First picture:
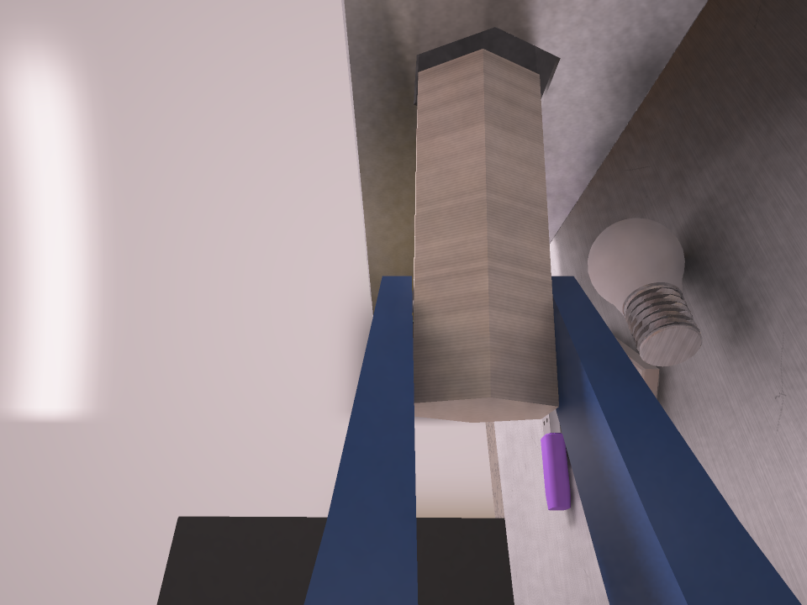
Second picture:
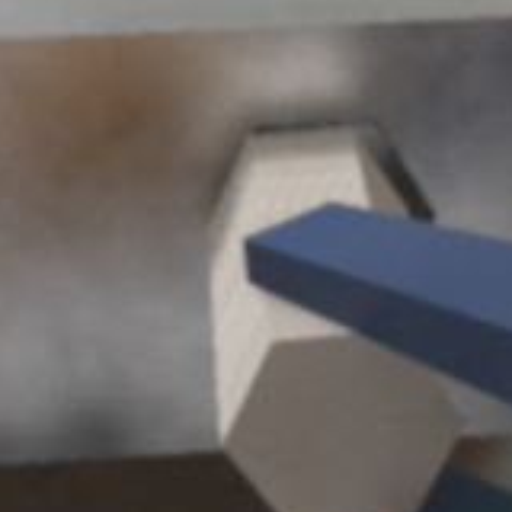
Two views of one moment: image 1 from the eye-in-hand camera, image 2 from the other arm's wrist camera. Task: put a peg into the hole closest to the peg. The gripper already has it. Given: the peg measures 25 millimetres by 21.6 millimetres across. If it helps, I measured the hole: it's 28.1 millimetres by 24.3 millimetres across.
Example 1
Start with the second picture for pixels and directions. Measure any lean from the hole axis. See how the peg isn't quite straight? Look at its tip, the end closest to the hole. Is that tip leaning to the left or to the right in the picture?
Left
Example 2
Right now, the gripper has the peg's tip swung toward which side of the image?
Left
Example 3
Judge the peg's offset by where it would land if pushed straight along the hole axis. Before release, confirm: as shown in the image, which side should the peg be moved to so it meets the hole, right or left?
Right
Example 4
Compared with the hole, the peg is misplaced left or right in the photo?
Left
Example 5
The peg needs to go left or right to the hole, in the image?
Right
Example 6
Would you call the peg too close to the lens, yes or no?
Yes
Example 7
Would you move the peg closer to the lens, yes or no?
No
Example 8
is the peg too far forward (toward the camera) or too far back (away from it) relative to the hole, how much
too far forward, 1.2 mm
